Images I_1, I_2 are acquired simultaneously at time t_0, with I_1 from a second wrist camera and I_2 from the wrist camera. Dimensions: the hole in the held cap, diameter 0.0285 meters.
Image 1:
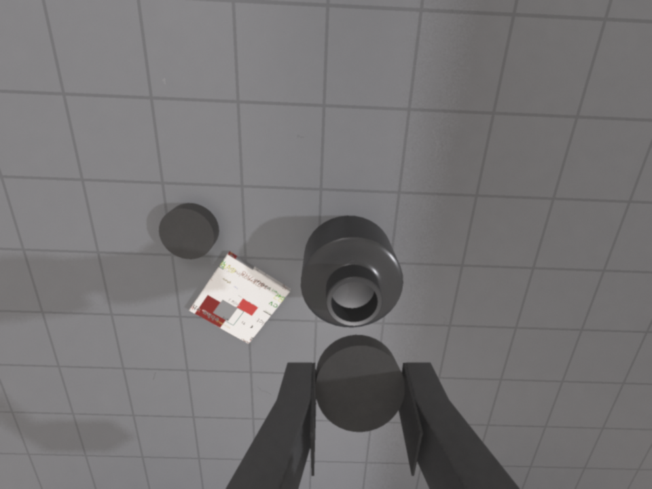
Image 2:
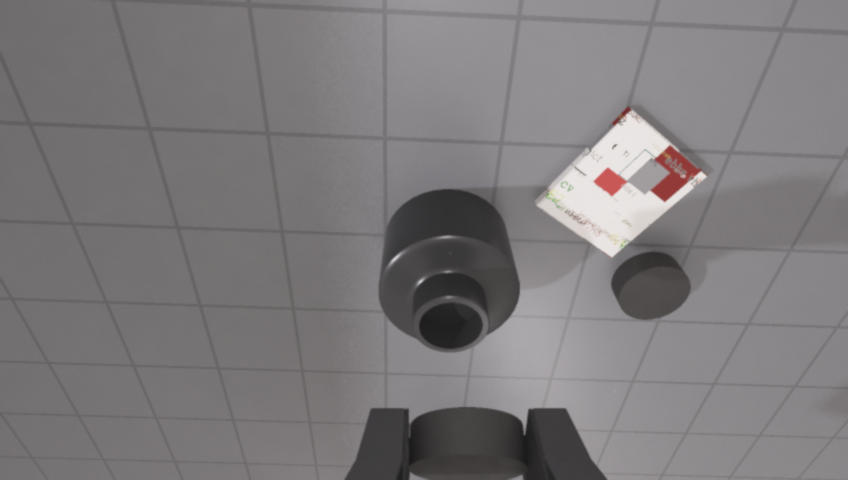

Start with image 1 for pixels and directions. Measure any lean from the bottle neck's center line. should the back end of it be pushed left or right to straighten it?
left
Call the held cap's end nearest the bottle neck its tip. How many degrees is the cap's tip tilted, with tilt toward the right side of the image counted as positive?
-3.1°
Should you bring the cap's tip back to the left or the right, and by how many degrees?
The right, 3.1°
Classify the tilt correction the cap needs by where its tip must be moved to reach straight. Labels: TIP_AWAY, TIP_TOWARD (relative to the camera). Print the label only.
TIP_TOWARD
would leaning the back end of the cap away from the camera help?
yes
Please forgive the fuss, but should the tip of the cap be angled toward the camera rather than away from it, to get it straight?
Yes
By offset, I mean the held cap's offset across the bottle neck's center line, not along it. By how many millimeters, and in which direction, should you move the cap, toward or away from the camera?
4.1 mm toward the camera
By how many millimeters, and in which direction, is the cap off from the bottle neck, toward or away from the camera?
4.1 mm away from the camera
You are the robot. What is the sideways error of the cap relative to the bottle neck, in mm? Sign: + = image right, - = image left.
-2.9 mm
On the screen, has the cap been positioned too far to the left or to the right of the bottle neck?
It has been positioned too far to the left.
